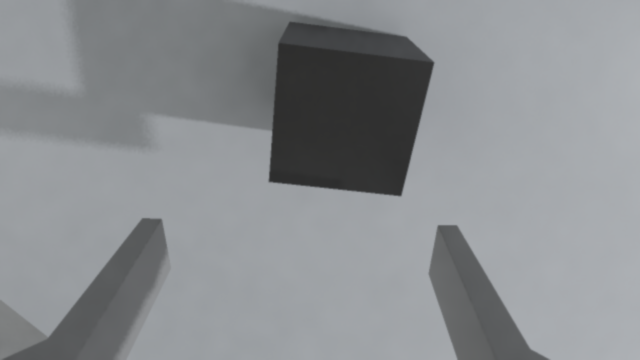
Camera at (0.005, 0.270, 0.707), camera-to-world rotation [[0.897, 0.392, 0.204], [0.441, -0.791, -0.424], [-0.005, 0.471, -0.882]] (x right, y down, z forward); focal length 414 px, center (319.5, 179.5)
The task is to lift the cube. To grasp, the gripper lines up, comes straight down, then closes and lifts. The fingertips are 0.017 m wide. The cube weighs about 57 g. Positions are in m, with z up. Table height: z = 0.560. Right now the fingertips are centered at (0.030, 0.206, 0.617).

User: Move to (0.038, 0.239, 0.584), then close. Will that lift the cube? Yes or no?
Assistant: Yes

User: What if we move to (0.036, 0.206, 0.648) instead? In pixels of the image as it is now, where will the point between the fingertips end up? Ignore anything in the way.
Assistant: (319, 352)

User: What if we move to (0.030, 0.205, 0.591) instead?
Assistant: (303, 200)
